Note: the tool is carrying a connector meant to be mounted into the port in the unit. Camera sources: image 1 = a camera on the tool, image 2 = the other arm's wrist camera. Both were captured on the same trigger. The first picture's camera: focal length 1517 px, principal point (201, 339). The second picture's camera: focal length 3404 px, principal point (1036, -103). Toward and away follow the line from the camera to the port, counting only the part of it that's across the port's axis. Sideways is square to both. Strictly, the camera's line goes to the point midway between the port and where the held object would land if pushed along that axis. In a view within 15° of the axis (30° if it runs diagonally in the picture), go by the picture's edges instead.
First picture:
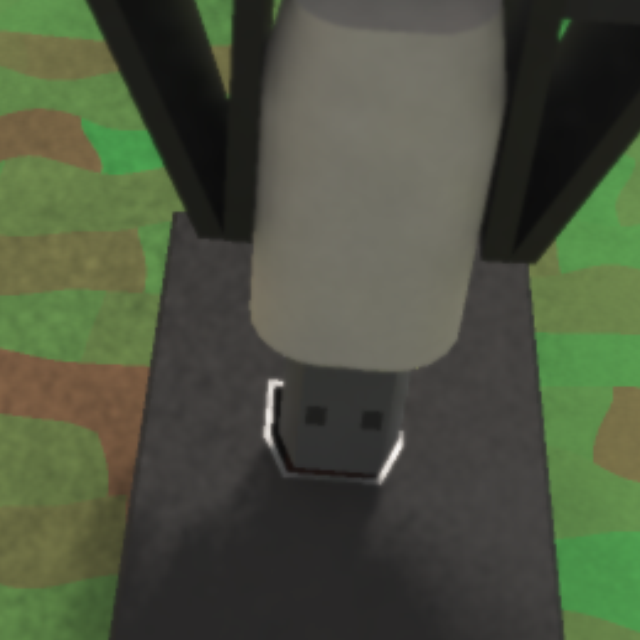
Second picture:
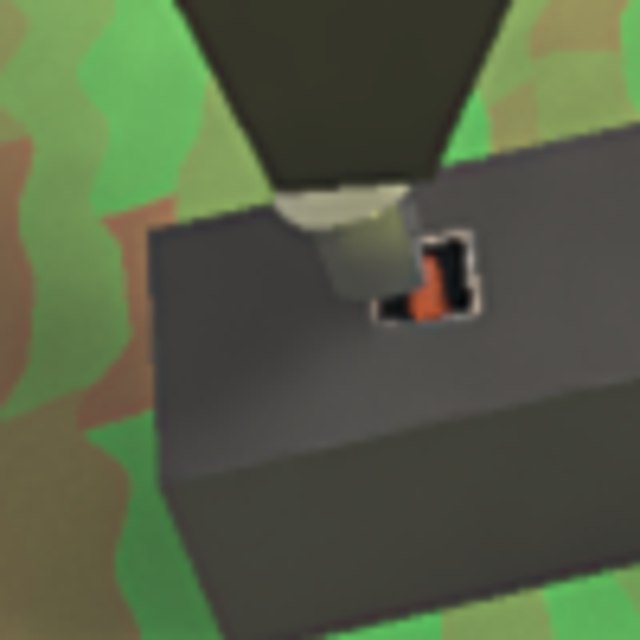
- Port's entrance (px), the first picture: (333, 431)
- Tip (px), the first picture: (338, 430)
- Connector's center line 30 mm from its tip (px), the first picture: (384, 70)
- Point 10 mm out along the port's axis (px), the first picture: (345, 331)
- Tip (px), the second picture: (380, 264)
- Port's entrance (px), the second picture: (422, 282)
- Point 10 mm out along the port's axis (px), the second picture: (398, 204)
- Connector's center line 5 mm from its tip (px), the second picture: (365, 226)
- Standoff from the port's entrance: 3.5 mm
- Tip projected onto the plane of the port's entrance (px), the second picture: (388, 291)
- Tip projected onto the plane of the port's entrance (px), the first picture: (334, 463)
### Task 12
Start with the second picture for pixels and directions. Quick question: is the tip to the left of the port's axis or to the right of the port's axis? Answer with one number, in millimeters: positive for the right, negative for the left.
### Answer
-2.9
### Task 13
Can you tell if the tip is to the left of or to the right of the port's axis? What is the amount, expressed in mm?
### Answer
Left, 2.9 mm
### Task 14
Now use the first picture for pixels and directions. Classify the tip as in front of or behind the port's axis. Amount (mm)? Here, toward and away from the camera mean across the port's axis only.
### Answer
In front, 2.9 mm
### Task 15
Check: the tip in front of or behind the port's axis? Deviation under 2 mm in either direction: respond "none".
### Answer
In front
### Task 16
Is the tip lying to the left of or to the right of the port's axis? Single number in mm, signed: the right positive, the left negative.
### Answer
0.4
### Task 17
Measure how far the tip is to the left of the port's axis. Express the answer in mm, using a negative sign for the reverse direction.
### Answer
-0.4
